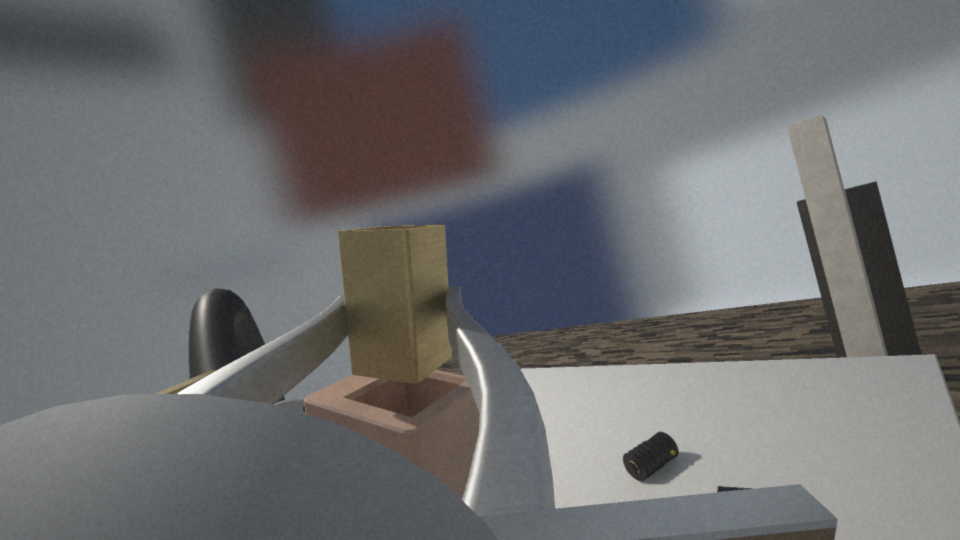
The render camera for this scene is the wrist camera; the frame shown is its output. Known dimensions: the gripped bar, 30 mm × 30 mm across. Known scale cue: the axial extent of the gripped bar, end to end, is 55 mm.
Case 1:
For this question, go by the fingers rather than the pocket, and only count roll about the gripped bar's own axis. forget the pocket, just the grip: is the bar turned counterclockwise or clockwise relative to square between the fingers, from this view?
clockwise
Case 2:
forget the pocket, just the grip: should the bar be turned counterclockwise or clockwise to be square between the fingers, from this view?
counterclockwise
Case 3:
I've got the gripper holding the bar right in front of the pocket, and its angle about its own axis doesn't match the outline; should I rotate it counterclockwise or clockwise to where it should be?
Rotate it 9° clockwise.
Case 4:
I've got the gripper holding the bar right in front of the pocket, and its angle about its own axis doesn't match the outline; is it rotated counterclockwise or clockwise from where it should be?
It's rotated 9° counterclockwise from where it should be.
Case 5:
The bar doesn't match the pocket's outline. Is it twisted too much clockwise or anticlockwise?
anticlockwise
